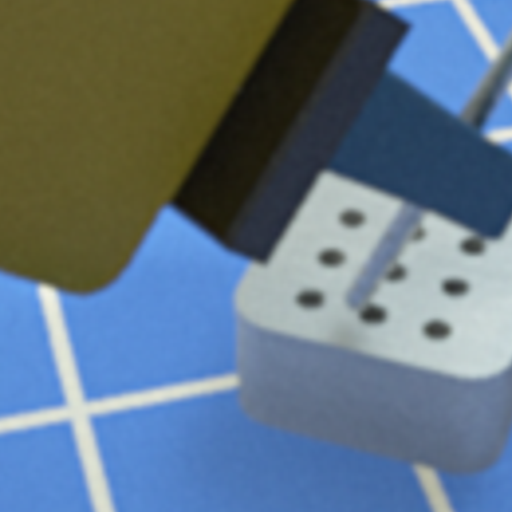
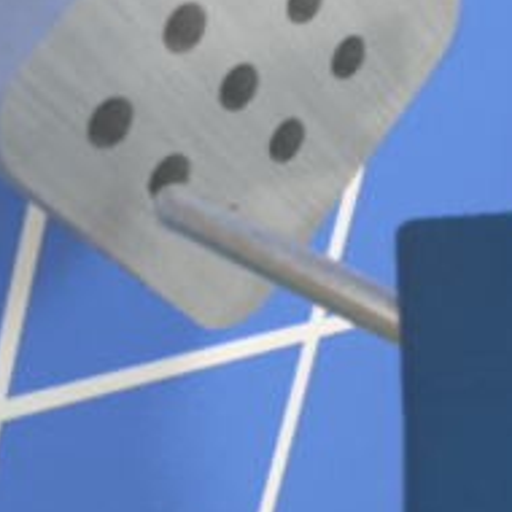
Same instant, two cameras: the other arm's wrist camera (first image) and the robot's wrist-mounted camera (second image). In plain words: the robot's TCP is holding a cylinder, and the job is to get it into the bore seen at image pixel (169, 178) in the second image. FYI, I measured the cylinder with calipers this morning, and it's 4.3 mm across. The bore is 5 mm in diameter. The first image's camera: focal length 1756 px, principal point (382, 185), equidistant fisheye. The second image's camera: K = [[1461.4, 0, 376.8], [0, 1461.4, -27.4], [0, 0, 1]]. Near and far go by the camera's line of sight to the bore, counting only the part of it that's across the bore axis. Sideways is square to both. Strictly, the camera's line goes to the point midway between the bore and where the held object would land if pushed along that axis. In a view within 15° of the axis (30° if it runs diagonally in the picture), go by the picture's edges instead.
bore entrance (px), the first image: (373, 314)
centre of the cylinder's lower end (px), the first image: (351, 307)
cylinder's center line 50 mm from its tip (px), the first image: (501, 73)
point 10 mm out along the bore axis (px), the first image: (375, 268)
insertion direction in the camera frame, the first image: [-0.03, 0.77, 0.63]
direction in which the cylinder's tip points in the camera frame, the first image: [-0.44, 0.70, 0.56]
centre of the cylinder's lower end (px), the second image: (156, 196)
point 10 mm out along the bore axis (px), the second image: (241, 223)
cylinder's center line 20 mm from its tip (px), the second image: (353, 296)
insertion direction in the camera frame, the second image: [-0.72, -0.32, 0.61]
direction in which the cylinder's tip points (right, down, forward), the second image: [-0.89, -0.40, 0.24]
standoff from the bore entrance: 0.3 cm
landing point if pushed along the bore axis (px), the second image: (137, 184)
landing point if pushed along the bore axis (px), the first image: (350, 319)
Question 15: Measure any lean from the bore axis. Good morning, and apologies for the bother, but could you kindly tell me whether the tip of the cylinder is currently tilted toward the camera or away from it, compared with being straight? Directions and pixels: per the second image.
Toward
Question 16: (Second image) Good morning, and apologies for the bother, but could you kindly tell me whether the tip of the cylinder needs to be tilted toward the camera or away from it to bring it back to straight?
Away
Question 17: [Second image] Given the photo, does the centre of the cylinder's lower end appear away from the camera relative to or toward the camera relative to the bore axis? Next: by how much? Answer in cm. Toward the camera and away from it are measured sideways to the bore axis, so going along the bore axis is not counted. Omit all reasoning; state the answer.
toward, 0.3 cm
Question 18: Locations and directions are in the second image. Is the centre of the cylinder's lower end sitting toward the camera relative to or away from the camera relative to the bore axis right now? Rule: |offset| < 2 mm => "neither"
toward
